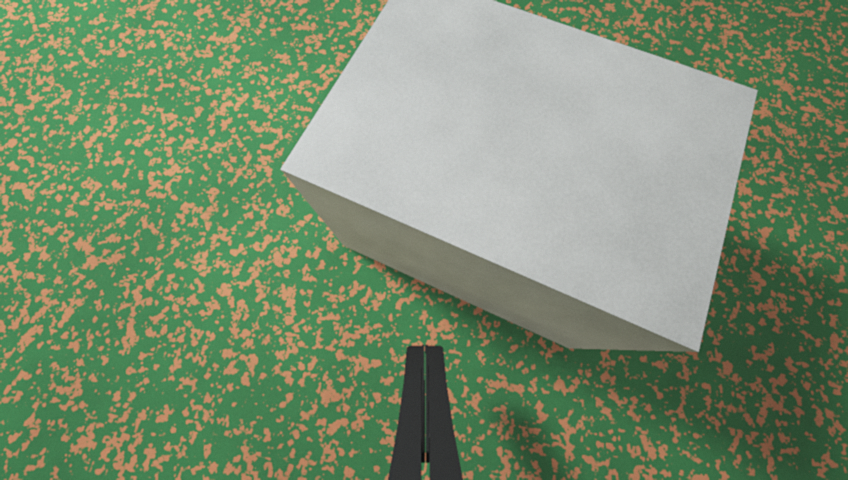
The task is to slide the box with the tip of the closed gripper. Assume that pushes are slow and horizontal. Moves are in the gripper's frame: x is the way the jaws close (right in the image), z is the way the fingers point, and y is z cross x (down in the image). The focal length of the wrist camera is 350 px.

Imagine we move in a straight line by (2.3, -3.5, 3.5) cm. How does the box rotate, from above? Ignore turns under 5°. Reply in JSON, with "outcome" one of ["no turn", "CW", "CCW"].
{"outcome": "no turn"}
